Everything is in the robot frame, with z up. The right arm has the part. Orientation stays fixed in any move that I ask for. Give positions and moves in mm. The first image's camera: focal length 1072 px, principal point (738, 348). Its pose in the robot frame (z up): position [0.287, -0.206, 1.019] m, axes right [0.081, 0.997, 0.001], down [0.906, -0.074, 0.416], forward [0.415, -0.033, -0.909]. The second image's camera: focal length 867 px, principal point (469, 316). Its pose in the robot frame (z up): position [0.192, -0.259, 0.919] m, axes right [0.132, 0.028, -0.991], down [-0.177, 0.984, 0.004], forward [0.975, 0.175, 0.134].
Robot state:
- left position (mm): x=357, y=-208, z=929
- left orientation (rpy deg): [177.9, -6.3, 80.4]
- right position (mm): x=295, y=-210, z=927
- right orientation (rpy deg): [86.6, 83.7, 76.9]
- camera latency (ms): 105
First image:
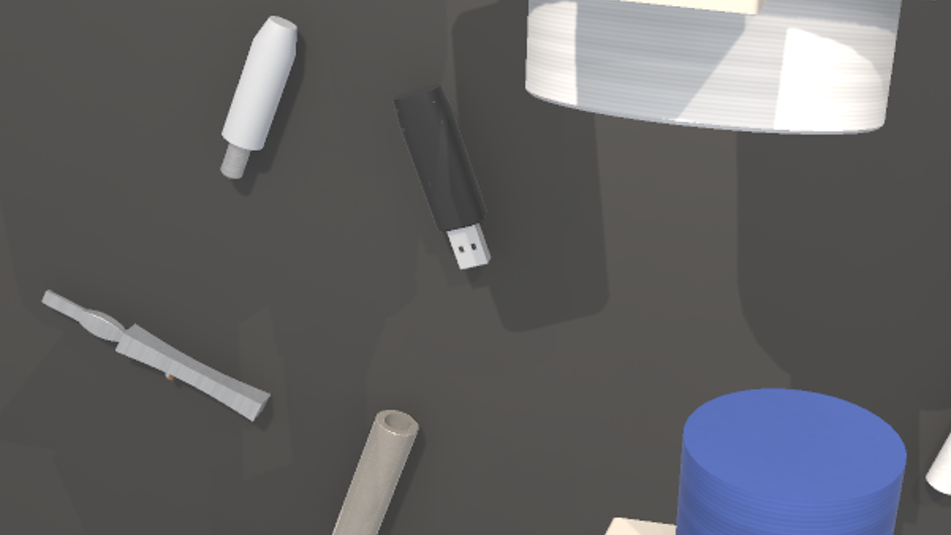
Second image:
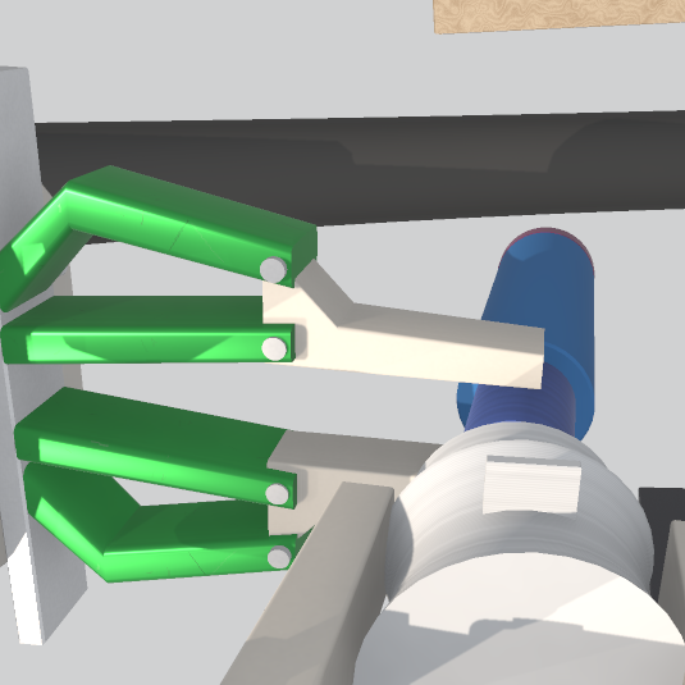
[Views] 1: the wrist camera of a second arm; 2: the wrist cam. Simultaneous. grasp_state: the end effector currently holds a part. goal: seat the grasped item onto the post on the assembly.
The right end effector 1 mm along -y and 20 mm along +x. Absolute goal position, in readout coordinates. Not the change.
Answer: x=315, y=-211, z=927
